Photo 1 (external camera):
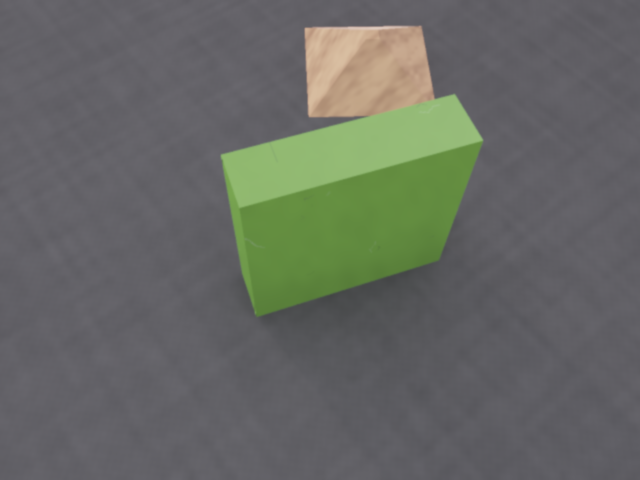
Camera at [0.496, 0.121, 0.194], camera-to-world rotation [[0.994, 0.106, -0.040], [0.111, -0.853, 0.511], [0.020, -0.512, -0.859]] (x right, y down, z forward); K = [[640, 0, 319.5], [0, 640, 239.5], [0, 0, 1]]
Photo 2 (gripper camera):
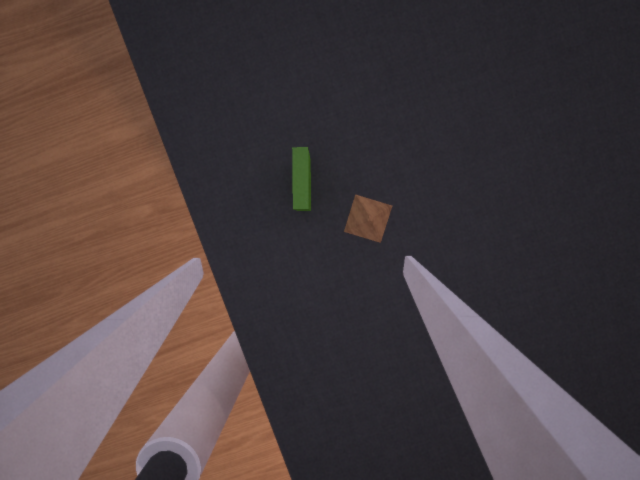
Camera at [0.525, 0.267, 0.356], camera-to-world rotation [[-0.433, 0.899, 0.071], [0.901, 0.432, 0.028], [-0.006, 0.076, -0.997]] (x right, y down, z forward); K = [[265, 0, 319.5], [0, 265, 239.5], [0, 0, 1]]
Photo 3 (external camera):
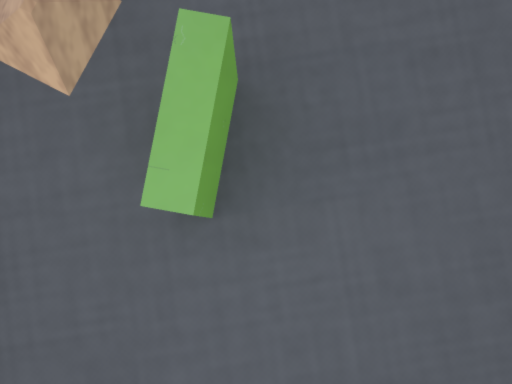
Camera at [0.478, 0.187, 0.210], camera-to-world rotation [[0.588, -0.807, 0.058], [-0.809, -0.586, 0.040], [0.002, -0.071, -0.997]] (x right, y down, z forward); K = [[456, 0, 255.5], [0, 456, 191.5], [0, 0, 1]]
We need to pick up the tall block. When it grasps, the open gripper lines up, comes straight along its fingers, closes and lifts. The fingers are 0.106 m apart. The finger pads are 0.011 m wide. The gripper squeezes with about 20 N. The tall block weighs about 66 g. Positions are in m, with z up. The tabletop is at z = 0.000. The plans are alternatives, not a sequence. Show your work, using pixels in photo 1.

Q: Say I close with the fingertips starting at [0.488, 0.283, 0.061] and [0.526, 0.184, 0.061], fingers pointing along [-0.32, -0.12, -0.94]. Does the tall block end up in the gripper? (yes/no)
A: Open fingertips: [344, 11] and [472, 318]
Their height above the table: 0.061 m
Way in: clear.
The fingers overlap it by 0.006 m from their tips.
Width at the pads: 0.017 m
Once gripped, the pads press on it head-on.
Weight: about 66 g
Center of mass: [346, 215]
The pads can hold that.
Answer: yes

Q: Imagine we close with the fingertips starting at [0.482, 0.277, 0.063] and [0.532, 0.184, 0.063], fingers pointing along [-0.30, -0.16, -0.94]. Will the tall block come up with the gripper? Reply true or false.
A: Open fingertips: [324, 17] and [500, 319]
Their height above the table: 0.063 m
Way in: clear.
The fingers overlap it by 0.004 m from their tips.
Width at the pads: 0.016 m
Once gripped, the pads press on it head-on.
Weight: about 66 g
Center of mass: [346, 215]
The pads can hold that.
Answer: true

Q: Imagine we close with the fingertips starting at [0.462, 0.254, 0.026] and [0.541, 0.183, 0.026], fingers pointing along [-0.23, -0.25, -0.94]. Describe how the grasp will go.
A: Open fingertips: [255, 147] and [497, 378]
Their height above the table: 0.026 m
Way in: clear.
The fingers overlap it by 0.044 m from their tips.
Width at the pads: 0.028 m
Once gripped, the pads press on it head-on.
Weight: about 66 g
Center of mass: [346, 215]
The pads can hold that.
Answer: It's held firmly, and lifts cleanly.
